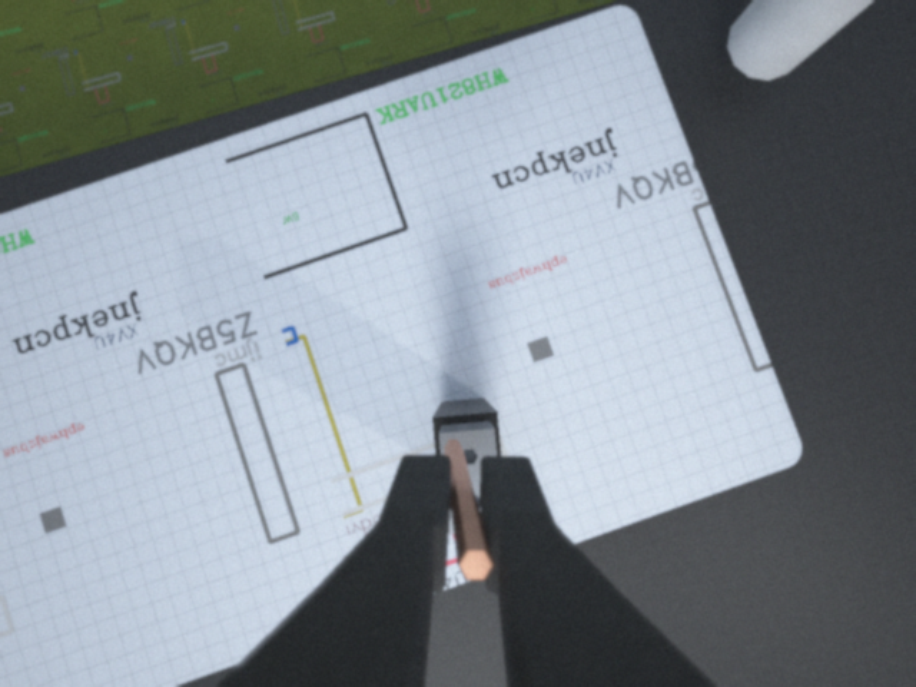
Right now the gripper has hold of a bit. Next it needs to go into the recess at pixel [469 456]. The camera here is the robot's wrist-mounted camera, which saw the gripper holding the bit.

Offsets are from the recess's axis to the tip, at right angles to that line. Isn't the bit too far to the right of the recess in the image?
No
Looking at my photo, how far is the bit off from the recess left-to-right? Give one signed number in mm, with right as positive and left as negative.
-5.2 mm
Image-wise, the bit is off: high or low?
High
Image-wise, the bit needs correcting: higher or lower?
Lower
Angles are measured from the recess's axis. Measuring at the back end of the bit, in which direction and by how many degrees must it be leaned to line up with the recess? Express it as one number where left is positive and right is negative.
+3°
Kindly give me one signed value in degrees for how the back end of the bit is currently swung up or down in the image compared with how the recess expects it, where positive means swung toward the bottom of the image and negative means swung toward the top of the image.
+4°
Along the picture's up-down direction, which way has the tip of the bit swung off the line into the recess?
Upward
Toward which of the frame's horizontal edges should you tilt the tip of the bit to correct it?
Toward the bottom edge
